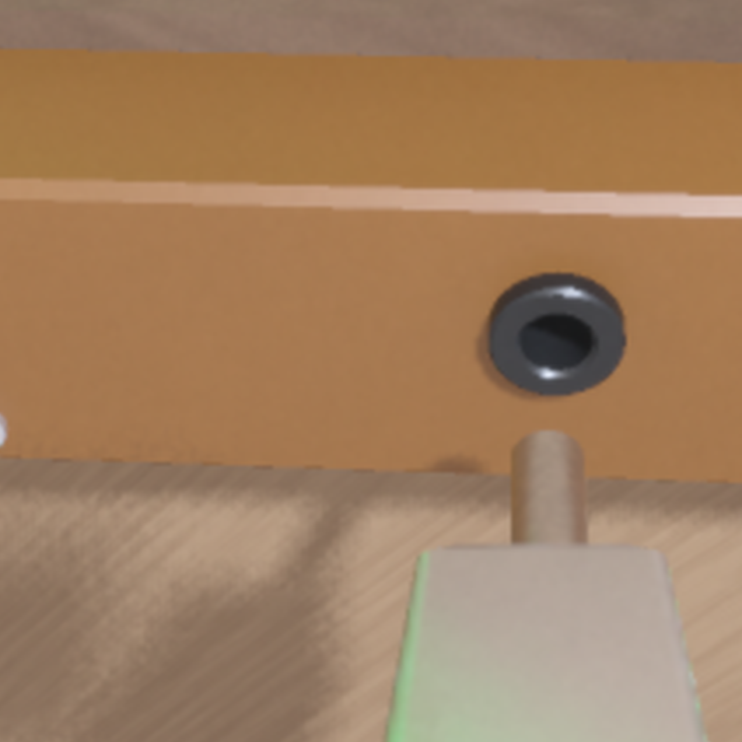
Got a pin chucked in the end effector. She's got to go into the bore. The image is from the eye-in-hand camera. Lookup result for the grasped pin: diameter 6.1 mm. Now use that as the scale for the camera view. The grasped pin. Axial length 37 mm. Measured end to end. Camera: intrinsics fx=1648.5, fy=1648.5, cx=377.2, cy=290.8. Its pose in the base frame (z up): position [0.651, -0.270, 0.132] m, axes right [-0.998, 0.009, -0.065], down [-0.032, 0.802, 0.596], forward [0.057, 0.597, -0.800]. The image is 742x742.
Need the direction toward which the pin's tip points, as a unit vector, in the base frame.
[0.00, 0.01, -1.00]

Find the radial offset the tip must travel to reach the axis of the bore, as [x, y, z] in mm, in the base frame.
[-1.1, -0.1, 0.0]

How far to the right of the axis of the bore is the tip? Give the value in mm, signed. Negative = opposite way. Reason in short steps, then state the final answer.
Tip at (546, 451), bore at (556, 346)
Gap along the axis ≈ 14.1 mm
Pushed straight in, it lands at (544, 346)
Its miss has a component of 12.4 px to the left
Scale that way ≈ 11.15 px/mm
Offset = 12.4 / 11.15 = 1.1 mm
So: -1.1

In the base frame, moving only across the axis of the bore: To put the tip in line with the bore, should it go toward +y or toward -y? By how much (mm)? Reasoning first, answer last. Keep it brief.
Move to the right ≈ 1.1 mm, along [-1.00, -0.08, 0.00]
Move further from the camera ≈ 0.0 mm, along [-0.08, 1.00, 0.00]
y: 1.1 × -0.08 + 0.0 × 1.0 = -0.1 mm
So: -y, 0.1 mm

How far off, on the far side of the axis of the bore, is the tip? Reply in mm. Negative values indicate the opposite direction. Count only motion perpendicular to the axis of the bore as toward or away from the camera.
0.0
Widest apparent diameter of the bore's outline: 73 px
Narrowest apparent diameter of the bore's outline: 56 px
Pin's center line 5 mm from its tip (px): (548, 493)
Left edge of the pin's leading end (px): (520, 452)
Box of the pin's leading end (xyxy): [520, 431, 573, 471]
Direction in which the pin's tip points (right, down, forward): [0.06, -0.59, 0.80]
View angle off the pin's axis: 42°
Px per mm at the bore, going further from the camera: 8.7
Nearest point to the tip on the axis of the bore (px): (560, 451)
